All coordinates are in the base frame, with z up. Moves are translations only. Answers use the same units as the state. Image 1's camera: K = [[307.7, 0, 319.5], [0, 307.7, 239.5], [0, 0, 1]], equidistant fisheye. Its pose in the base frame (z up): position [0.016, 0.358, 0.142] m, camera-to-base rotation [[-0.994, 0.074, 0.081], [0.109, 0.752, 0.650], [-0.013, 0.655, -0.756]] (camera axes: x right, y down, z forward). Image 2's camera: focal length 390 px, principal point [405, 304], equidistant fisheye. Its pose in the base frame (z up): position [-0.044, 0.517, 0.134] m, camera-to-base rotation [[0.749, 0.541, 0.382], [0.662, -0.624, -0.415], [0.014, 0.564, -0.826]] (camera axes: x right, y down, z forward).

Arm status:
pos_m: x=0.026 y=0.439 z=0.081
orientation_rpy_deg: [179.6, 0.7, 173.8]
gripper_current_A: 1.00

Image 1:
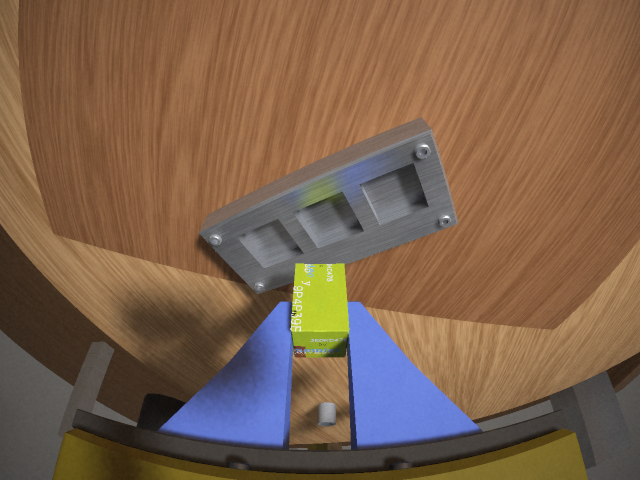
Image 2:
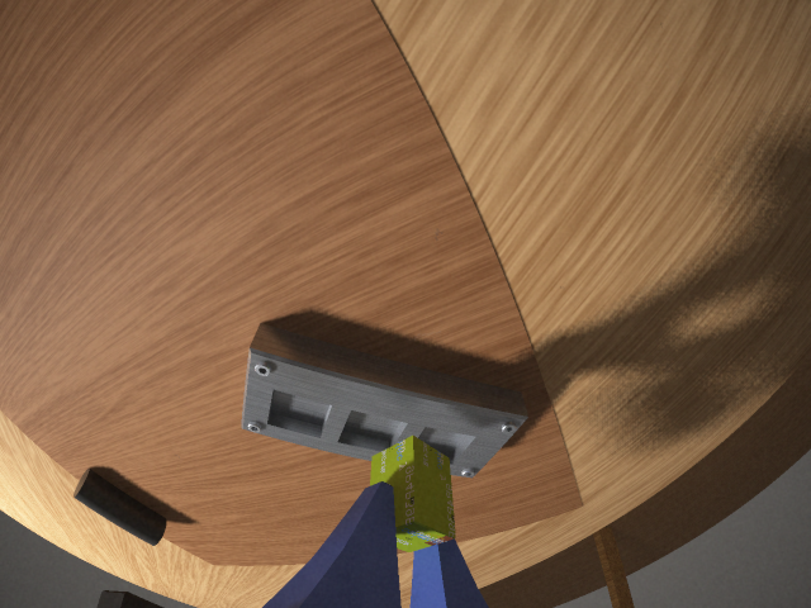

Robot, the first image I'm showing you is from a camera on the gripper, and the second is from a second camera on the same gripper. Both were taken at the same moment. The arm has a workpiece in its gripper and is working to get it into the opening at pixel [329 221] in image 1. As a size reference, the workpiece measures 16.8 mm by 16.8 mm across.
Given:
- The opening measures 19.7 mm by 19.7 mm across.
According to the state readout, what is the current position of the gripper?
x=0.026 y=0.439 z=0.081

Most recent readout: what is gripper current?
1.00 A

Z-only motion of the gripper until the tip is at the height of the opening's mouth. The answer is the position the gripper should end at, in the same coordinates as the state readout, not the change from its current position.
x=0.026 y=0.439 z=0.066
